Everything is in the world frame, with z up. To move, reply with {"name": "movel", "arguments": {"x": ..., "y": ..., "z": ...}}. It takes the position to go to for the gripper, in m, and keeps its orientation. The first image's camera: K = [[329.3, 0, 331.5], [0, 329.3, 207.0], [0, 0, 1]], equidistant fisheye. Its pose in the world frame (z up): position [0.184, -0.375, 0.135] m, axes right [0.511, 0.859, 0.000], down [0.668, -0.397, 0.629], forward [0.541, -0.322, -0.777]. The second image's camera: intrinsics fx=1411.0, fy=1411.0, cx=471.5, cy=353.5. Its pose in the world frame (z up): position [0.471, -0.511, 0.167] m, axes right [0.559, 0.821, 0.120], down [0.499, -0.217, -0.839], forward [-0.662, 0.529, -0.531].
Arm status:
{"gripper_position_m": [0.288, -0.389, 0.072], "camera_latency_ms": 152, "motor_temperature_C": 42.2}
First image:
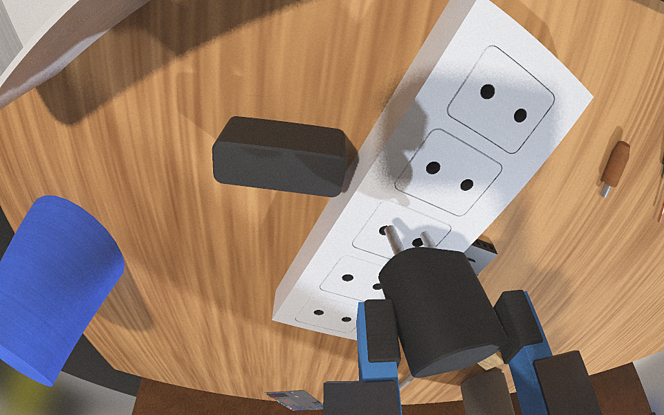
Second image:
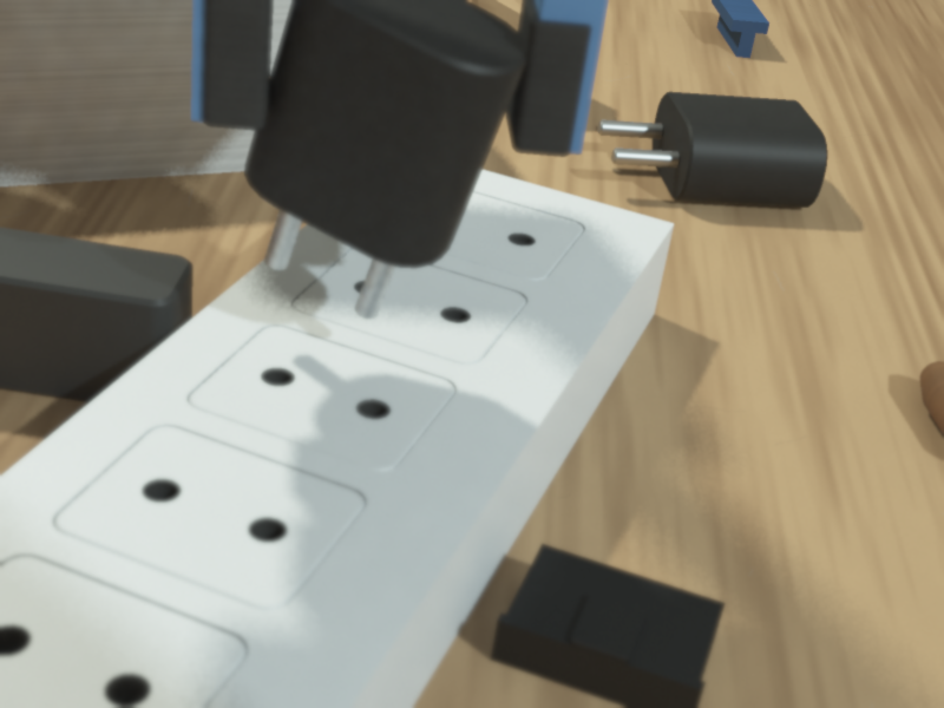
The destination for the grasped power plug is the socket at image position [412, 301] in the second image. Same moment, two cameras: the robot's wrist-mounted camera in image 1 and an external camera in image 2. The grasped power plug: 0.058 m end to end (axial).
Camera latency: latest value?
152 ms
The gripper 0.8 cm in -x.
{"name": "movel", "arguments": {"x": 0.280, "y": -0.389, "z": 0.072}}
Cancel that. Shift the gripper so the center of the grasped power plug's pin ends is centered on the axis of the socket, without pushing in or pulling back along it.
{"name": "movel", "arguments": {"x": 0.281, "y": -0.363, "z": 0.072}}
